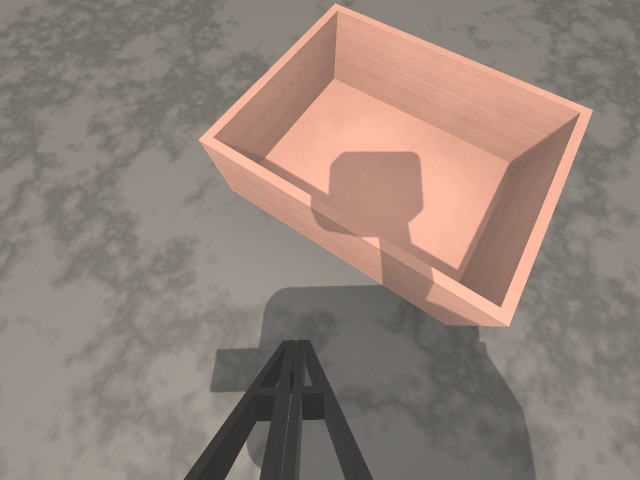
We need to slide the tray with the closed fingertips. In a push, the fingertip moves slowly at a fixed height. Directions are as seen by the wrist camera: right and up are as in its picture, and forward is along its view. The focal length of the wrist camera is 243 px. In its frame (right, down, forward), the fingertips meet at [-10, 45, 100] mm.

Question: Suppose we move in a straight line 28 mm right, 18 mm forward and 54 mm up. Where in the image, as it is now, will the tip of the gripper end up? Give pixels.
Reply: [356, 222]

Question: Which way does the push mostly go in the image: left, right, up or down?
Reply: up

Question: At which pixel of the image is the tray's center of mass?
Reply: [384, 163]

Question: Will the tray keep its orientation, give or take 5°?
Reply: Yes

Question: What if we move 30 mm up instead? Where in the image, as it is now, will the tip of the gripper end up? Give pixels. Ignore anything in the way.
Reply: [296, 277]

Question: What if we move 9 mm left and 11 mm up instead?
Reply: [273, 322]

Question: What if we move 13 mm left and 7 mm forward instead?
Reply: [268, 342]

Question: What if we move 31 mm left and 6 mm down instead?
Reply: [221, 363]
